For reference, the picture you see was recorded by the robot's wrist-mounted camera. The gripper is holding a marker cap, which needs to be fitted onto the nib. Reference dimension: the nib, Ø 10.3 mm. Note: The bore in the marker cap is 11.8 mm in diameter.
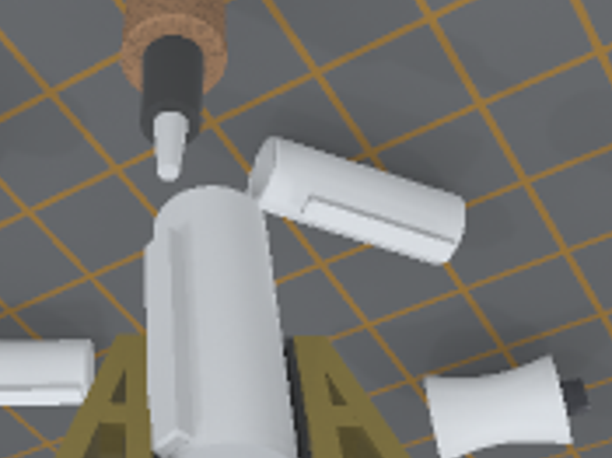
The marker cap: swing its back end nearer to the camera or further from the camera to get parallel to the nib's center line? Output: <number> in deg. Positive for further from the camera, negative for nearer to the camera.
2
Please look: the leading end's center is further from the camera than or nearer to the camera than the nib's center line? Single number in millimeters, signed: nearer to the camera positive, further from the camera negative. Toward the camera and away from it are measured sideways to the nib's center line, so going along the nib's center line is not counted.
-3
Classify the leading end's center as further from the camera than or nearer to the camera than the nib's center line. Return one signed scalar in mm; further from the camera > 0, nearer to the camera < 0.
3
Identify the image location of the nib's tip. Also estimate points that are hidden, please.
[168, 172]
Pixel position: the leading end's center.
[209, 227]
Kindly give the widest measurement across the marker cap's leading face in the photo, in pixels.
112 px
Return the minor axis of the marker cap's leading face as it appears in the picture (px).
84 px
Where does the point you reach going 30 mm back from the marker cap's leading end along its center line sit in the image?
[222, 389]
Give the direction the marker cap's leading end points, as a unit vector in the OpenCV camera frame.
[0.01, -0.64, 0.77]
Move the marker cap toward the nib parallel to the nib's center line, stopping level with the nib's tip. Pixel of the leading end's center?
[209, 189]
